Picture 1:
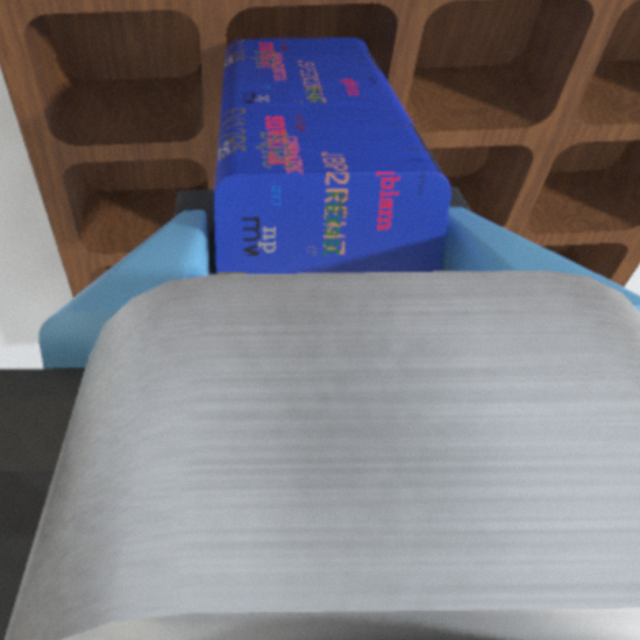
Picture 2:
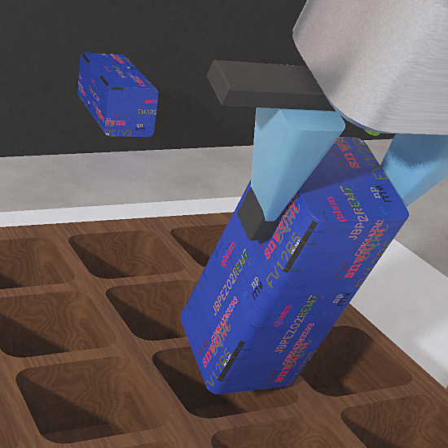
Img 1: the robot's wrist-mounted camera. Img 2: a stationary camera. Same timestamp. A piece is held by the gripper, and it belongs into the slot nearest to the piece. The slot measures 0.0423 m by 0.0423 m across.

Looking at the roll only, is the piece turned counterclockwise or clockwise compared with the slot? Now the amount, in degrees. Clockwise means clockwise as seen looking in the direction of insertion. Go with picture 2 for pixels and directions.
0 degrees
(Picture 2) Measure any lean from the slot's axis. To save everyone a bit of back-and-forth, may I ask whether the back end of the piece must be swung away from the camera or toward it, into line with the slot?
Away
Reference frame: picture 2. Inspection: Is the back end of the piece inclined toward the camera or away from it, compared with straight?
The back end is inclined 19° toward the camera.
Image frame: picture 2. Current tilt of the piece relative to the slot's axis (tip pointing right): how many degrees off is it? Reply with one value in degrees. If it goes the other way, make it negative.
-15
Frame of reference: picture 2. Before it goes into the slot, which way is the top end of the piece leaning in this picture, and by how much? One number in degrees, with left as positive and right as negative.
-15°
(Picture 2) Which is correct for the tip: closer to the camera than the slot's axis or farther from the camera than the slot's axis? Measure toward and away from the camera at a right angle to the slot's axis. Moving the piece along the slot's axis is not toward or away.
Farther
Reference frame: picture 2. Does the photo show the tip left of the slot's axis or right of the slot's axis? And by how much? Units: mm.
2.8 mm right
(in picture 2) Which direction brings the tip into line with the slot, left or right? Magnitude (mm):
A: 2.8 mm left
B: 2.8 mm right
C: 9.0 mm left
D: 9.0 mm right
A
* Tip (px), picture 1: (295, 107)
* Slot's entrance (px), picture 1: (308, 76)
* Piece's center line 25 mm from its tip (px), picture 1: (301, 142)
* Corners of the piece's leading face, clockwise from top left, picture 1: (225, 39), (367, 37), (359, 170), (228, 172)
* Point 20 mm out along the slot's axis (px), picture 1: (317, 129)
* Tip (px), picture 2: (237, 348)
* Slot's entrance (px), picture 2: (224, 376)
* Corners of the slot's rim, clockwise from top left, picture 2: (145, 352), (249, 338), (306, 402), (194, 421)
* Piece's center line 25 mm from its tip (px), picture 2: (263, 303)
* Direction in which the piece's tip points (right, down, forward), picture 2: [-0.34, 0.70, 0.63]
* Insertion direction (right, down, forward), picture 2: [-0.14, 0.92, 0.36]
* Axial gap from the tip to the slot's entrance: 9.8 mm
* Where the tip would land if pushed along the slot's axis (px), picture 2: (233, 372)
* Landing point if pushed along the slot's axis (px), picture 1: (291, 82)
